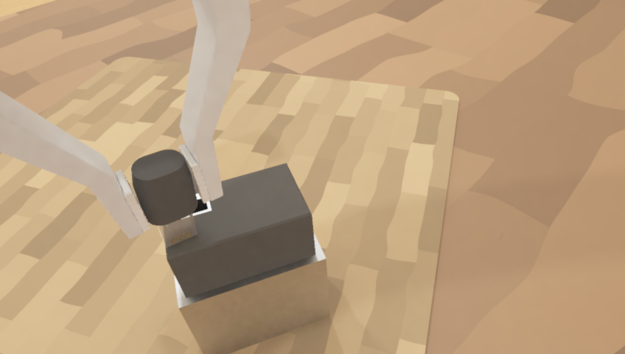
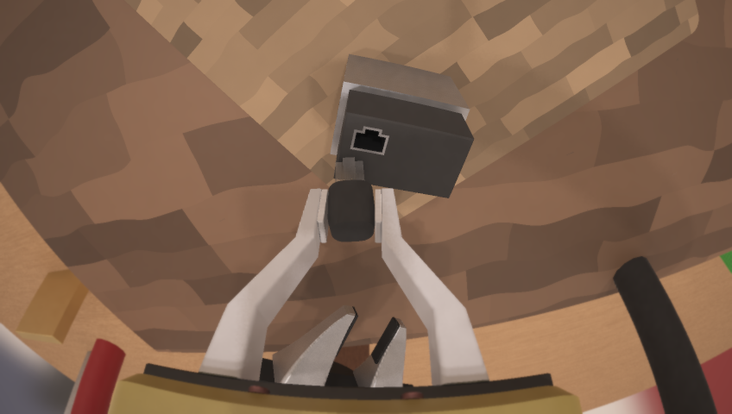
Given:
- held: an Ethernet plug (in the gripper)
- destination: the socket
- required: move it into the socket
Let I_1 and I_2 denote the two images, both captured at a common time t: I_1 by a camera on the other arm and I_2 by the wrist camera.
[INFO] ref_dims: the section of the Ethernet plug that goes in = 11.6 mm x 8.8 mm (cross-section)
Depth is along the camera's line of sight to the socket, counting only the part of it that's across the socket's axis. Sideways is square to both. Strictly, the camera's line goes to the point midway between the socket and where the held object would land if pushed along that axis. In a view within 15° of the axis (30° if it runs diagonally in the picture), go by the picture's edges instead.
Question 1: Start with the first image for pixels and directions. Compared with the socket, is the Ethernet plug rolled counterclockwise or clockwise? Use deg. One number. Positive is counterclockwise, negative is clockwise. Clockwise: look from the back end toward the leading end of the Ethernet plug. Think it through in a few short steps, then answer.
Across its leading end, its midline runs from (163, 241) to (194, 228)
Matched to the socket, that would run from (162, 238) to (195, 231)
So it's rolled about 13° counterclockwise
Answer: +13
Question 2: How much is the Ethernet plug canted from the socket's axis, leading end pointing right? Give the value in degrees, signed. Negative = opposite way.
-4
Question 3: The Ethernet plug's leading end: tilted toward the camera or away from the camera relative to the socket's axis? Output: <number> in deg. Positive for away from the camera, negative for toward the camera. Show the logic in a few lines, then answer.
If it were straight, the Ethernet plug would be seen about 44° from end-on
It's seen about 39° from end-on
Its back end leans 44 - 39 = 5° toward the camera, so its leading end points away from the camera
Answer: +5
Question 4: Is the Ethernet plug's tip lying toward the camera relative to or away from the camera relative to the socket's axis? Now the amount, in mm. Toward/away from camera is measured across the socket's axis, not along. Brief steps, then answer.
The first image: leading end at (179, 234), socket at (191, 207)
The second image: leading end at (349, 167), socket at (369, 142)
Let g be the gap along the axis, d the offset away from the first image's camera, and s the offset to the right in the first image
s ≈ -7.8 mm
In the first image it looks -7.8 mm out along the axis: 0.73 g + 0.68 d + 0.02 s = -7.8
In the second image it looks 10.5 mm out along the axis: 0.49 g - 0.87 d + 0.06 s = 10.5
Solving: g = 0.8 mm, d = -12.1 mm
Answer: Toward, 12.1 mm
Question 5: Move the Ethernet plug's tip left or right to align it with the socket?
Right
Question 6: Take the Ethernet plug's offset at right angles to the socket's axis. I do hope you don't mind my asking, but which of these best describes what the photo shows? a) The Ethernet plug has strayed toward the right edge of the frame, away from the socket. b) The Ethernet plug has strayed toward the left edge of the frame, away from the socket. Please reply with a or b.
b
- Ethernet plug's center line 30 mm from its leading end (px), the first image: (162, 177)
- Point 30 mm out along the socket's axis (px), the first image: (168, 147)
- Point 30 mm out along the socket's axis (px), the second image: (369, 186)
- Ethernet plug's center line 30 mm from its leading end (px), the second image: (351, 219)
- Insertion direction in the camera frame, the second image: [-0.01, -0.64, 0.77]
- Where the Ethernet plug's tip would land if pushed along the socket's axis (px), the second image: (349, 166)
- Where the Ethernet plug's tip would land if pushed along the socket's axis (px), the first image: (179, 236)
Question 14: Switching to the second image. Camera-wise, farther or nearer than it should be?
Farther
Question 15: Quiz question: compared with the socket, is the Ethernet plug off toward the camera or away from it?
Away from it
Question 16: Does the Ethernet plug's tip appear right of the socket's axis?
No
